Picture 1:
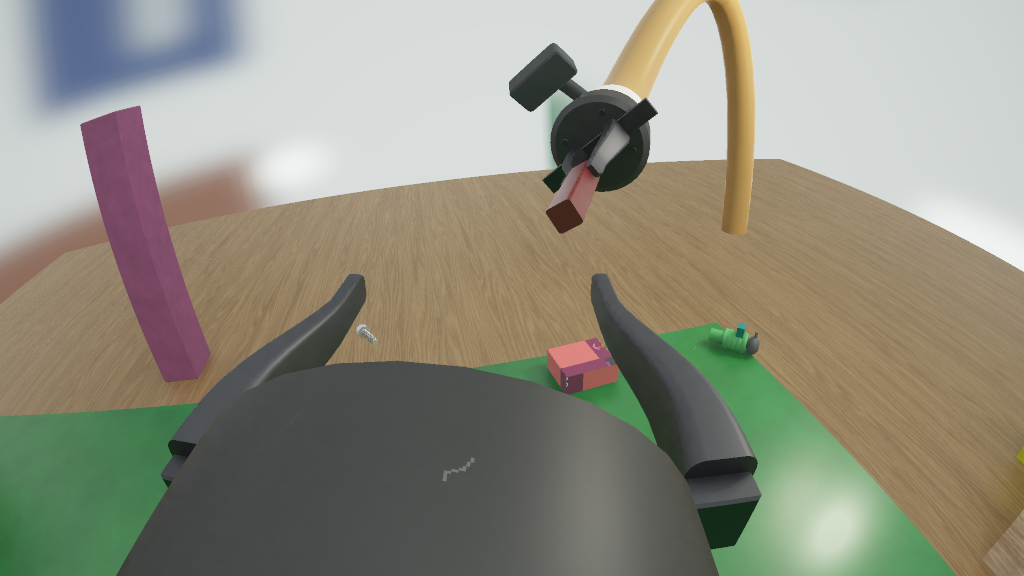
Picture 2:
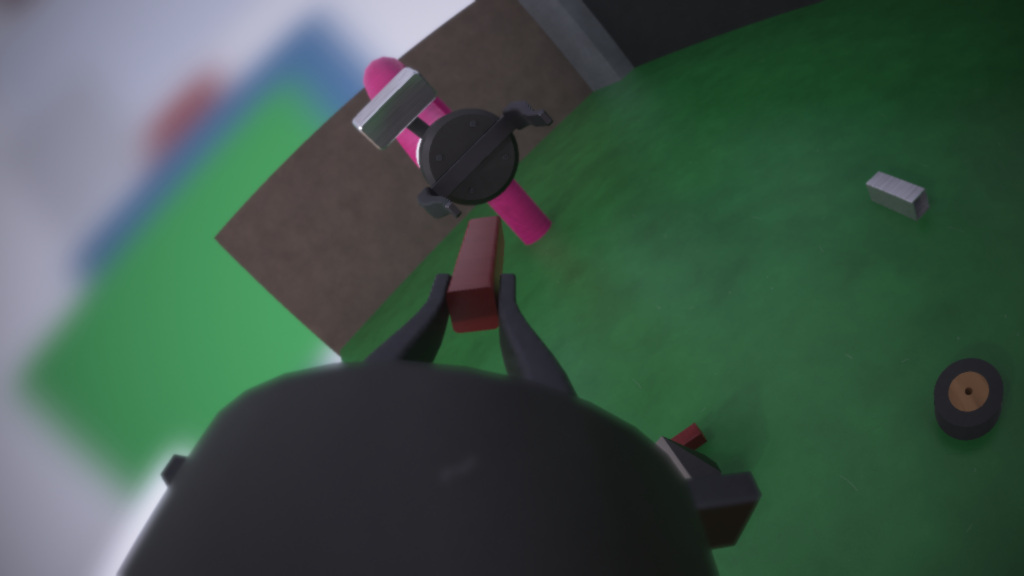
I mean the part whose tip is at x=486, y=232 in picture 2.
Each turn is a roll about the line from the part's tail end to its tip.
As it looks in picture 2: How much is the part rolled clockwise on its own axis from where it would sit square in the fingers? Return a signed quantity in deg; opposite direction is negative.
-8.1
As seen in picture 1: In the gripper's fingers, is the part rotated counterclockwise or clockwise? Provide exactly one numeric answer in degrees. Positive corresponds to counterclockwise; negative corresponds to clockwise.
-8.1
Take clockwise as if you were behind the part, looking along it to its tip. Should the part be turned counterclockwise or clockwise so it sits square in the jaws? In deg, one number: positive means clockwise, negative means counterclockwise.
8.1
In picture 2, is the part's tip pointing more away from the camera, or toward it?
away
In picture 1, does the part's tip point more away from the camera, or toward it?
toward
